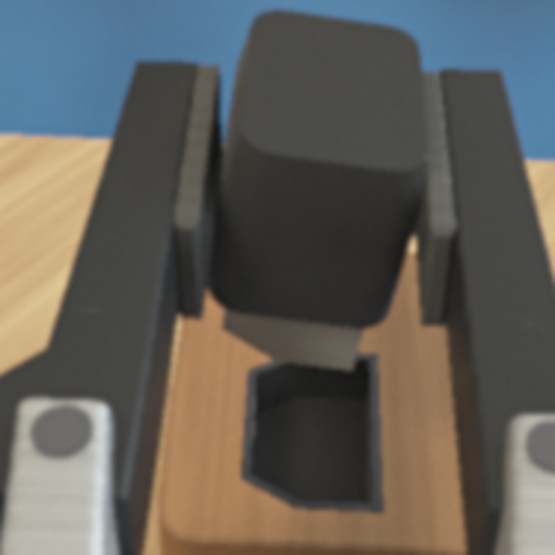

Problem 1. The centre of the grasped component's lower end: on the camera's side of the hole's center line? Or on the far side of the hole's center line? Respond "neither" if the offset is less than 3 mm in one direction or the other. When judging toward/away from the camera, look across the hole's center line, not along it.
neither

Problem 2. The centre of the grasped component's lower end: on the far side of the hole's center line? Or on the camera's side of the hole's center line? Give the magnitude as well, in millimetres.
1 mm to the far side

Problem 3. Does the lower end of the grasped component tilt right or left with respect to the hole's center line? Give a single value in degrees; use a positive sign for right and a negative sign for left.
-7

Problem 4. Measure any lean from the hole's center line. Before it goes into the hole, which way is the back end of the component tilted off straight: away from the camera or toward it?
The back end is tilted 2° toward the camera.

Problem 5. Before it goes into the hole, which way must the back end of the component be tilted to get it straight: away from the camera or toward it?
The back end must be tilted 2° away from the camera.

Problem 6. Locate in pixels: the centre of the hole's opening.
[312, 425]

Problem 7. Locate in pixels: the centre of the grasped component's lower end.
[289, 287]

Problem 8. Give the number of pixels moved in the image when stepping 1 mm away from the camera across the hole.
6.5

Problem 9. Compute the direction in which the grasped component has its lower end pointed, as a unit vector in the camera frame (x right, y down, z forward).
[-0.16, 0.76, 0.63]

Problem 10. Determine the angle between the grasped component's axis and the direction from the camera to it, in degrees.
43

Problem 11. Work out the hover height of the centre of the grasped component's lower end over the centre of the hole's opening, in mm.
23

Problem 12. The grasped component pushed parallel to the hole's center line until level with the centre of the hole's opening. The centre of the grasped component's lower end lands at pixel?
[281, 419]
